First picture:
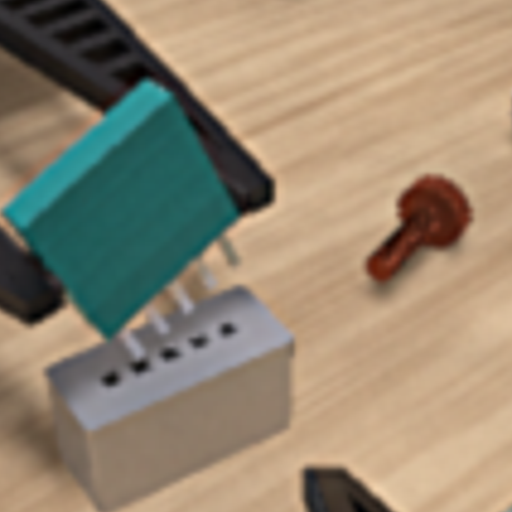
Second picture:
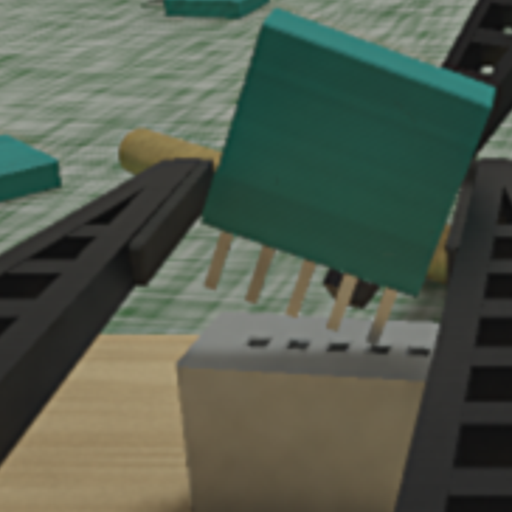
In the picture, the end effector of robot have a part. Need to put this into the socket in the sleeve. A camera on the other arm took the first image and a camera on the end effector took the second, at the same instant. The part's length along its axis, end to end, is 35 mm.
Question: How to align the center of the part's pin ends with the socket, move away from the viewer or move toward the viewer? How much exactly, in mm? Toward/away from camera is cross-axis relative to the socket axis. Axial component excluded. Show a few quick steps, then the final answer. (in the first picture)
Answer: The first picture: tip at (187, 307), socket at (169, 352)
The second picture: tip at (292, 313), socket at (338, 345)
Let g be the gap along the axis, d the offset away from the first picture's camera, and s the offset to the right in the first picture
s ≈ 3.1 mm
In the first picture it looks 6.6 mm out along the axis: 0.72 g + 0.69 d - 0.01 s = 6.6
In the second picture it looks 4.3 mm out along the axis: 0.9 g - 0.3 d + 0.32 s = 4.3
Solving: g = 5.1 mm, d = 4.3 mm
=> 4.3 mm toward
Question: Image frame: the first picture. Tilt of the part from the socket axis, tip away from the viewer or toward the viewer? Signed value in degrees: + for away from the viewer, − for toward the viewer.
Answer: 9
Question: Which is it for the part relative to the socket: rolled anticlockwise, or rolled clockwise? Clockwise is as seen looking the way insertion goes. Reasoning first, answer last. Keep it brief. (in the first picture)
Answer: Across its tip, its midline runs from (135, 357) to (238, 259)
Matched to the socket, that would run from (130, 352) to (243, 263)
So it's rolled about 7° anticlockwise
=> Anticlockwise
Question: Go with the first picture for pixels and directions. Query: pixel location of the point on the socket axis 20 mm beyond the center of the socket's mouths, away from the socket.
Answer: (162, 249)
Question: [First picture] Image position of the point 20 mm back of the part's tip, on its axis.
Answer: (132, 224)
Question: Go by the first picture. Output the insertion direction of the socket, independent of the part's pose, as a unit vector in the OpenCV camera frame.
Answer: [0.04, 0.65, 0.76]
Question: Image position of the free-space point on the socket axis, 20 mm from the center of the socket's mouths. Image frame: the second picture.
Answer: (328, 192)
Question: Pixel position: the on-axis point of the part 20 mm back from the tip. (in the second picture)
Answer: (341, 172)
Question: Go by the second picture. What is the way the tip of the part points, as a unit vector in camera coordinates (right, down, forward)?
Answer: [-0.36, 0.86, 0.36]
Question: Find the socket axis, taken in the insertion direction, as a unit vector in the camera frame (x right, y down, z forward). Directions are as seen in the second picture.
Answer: [0.00, 0.95, 0.31]
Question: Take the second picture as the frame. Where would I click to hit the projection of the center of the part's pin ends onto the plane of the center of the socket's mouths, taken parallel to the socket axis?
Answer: (295, 352)
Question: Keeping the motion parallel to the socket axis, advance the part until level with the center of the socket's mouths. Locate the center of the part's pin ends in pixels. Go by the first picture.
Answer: (188, 332)
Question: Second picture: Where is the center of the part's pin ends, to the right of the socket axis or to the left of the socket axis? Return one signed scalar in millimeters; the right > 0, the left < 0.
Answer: -5.2
